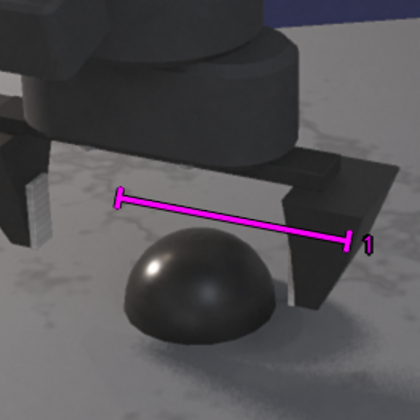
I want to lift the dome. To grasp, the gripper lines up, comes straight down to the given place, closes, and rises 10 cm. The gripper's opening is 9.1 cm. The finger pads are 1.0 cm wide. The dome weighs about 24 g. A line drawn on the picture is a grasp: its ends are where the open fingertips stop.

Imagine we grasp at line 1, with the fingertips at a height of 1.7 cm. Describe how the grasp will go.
The fingers miss it, and close on air.
